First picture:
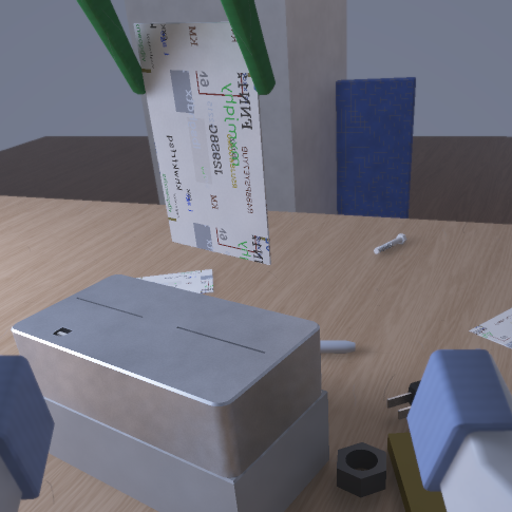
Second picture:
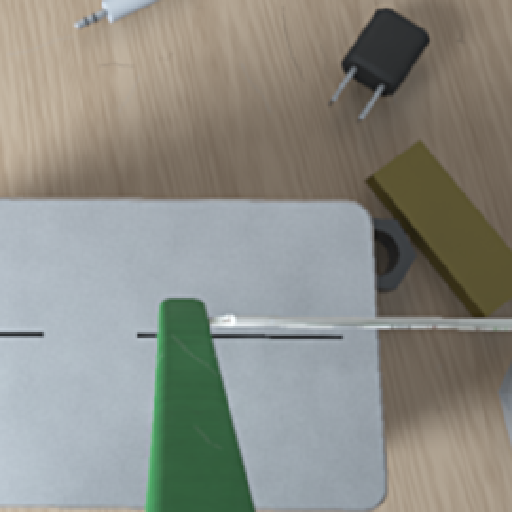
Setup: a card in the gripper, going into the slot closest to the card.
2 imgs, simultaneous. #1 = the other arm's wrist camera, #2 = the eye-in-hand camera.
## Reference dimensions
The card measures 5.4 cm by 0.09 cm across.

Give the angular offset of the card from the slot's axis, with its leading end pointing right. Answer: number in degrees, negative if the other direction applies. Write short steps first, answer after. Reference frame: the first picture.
Leading end at (219,252)
50 mm back along its center line: (203,131)
If it were straight, that would be at (203,129)
The difference has a component of 0.5 px left
At about 2.6 px/mm, that's 0.5 / 2.6 = 0.2 mm
Its tail end leans asin(0.2 / 50) = 0° that way
Answer: 0

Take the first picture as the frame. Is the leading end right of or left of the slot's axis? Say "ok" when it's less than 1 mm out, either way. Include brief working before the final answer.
Leading end at (219,252), slot at (218,339)
Gap along the axis ≈ 44.5 mm
Pushed straight in, it lands at (230,341)
Its miss has a component of 11.3 px right
Scale that way ≈ 2.1 px/mm
Offset = 11.3 / 2.1 = 5.4 mm
Answer: Right

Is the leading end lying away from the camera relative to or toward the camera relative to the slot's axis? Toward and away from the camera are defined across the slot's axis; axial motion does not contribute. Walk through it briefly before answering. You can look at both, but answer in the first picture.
Leading end at (219,252), slot at (218,339)
Gap along the axis ≈ 44.5 mm
Pushed straight in, it lands at (230,341)
Its miss has a component of 4.1 px toward the camera
Scale that way ≈ 1.02 px/mm
Offset = 4.1 / 1.02 = 4.0 mm
Answer: Toward

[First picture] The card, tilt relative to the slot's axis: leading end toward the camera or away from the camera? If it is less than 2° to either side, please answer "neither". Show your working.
If it were straight, the card would be seen about 69° from end-on
It's seen about 65° from end-on
Its tail end leans 69 - 65 = 4° toward the camera, so its leading end points away from the camera
Answer: Away
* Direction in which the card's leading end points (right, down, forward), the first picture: [0.09, 0.79, 0.60]
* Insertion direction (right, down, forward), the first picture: [0.09, 0.83, 0.55]
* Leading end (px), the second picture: (297,324)
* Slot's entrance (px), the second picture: (239,336)
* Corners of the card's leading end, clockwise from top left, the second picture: (174,321), (419,323), (420,328), (174,325)
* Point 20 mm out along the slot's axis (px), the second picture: (249,332)
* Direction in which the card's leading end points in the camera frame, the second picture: [-0.03, 0.17, 0.98]
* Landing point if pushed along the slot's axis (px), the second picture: (265,334)

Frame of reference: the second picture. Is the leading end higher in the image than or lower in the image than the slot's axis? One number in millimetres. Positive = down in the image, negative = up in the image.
-0.5

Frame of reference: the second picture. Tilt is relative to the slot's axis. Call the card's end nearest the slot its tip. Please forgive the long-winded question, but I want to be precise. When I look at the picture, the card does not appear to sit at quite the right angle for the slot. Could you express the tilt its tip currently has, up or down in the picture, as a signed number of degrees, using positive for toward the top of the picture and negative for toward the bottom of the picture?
+3°

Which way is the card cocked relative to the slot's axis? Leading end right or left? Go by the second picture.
Left

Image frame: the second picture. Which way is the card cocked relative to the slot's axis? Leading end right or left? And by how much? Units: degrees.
Left, 2°
